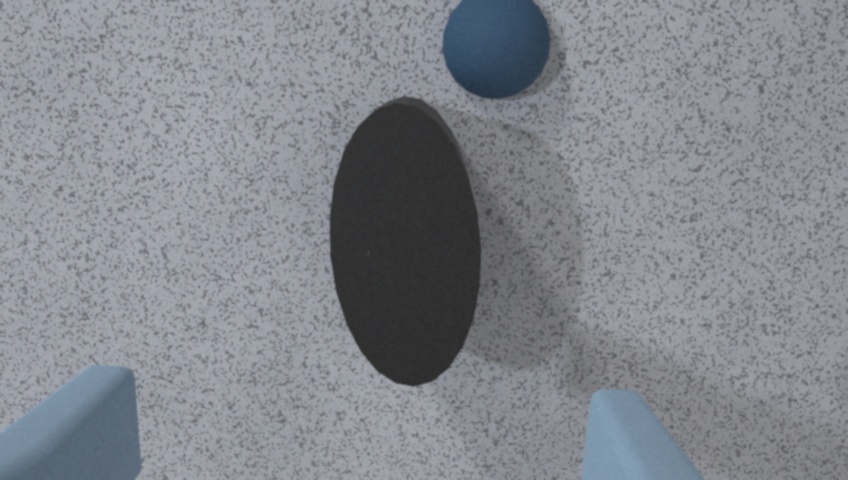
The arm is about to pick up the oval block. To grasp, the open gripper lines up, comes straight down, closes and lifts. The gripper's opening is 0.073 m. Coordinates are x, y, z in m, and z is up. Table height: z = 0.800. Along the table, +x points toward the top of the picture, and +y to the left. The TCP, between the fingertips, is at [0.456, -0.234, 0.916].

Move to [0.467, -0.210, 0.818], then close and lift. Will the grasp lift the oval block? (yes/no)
no
